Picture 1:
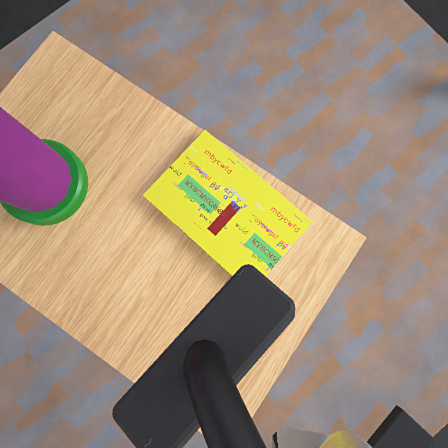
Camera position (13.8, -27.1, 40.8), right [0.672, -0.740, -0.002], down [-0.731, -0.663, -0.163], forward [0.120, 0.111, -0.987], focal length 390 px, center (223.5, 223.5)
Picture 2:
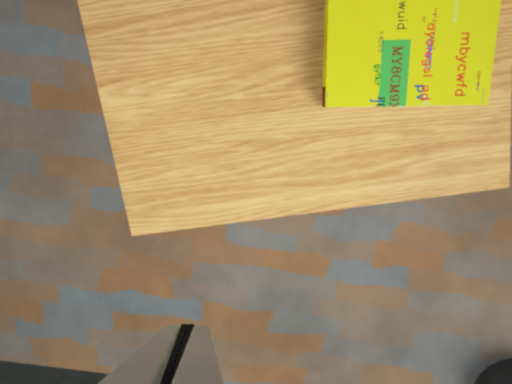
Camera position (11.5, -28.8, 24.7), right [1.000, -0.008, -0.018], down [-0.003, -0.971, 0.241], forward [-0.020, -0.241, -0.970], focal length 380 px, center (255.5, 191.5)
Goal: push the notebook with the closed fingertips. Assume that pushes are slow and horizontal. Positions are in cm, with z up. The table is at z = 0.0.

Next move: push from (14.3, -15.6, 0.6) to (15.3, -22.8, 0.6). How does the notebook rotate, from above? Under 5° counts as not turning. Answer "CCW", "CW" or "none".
none
